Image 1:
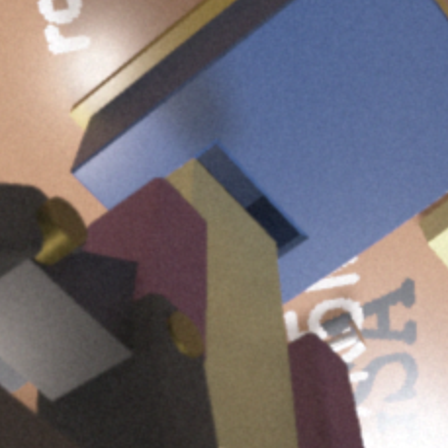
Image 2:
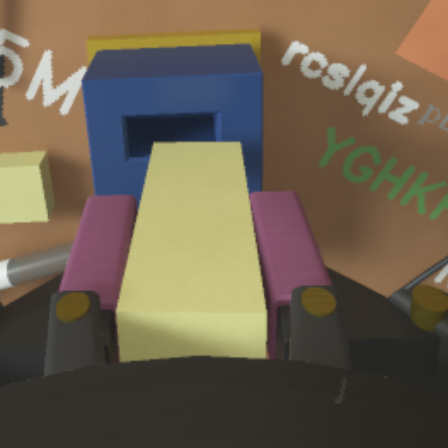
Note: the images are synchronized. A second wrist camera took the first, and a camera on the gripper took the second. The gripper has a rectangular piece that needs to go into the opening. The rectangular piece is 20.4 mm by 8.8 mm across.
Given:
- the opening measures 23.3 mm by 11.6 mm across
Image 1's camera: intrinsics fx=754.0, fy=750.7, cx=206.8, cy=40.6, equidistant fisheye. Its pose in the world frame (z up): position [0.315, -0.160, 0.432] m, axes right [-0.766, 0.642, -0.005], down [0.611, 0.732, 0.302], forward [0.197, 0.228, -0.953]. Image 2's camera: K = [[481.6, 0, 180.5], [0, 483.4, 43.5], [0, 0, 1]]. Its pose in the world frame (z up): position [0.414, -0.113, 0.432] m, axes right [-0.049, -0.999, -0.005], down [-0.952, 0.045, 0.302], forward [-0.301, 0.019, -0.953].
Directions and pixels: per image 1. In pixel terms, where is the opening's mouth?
(233, 212)

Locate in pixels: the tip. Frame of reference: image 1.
(213, 216)

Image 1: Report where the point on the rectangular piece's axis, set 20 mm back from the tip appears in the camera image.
(213, 299)

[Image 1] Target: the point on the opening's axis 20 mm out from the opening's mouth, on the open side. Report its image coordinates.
(237, 280)

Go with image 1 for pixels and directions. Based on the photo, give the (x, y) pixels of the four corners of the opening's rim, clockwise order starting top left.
(162, 185), (216, 145), (302, 237), (249, 272)

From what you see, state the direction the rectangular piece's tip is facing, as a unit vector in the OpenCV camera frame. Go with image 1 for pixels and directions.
[0.01, -0.36, 0.93]

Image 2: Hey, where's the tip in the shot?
(197, 159)

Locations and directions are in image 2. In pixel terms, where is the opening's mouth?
(172, 137)

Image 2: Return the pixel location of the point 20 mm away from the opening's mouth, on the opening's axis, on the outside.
(170, 182)

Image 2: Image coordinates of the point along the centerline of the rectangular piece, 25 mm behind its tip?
(195, 224)

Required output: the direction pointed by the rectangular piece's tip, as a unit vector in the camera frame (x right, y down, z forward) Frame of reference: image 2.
[0.05, -0.26, 0.96]

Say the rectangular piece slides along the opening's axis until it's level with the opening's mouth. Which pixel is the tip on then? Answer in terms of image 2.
(196, 138)

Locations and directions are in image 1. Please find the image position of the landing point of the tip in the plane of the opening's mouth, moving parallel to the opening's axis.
(213, 186)

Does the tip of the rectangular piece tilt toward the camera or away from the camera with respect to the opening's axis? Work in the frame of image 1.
toward

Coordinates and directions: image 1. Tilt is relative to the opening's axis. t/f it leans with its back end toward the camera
false

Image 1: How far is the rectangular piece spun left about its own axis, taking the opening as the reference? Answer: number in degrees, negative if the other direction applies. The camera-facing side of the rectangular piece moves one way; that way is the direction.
-1

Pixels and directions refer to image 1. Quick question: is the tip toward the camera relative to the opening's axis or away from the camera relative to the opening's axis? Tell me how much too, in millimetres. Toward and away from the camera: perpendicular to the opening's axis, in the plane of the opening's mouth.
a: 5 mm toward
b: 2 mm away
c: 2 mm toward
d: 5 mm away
a

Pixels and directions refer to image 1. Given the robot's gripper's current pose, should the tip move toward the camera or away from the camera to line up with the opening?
away

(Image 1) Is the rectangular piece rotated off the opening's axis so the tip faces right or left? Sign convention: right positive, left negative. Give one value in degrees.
0
